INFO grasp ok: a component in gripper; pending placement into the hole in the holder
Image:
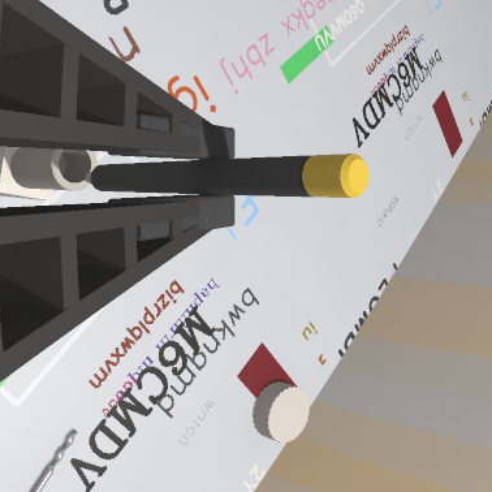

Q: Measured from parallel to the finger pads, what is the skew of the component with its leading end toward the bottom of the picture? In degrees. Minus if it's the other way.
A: 0
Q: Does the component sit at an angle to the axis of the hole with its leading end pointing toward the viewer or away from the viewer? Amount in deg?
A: 0°
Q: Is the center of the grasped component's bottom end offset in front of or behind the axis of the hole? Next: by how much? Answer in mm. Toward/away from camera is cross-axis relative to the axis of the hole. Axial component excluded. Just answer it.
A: In front, 1.8 mm
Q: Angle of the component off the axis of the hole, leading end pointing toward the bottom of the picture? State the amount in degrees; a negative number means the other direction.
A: 0
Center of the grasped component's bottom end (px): [83, 178]
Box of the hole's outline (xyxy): [58, 145, 91, 183]
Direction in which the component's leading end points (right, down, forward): [-0.79, 0.01, 0.62]
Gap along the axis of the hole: 10.4 mm
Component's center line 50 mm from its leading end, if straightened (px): [165, 178]
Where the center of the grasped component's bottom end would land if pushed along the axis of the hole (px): [70, 178]
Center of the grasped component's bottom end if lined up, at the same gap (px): [88, 163]
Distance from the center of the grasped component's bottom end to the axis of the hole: 4.9 mm
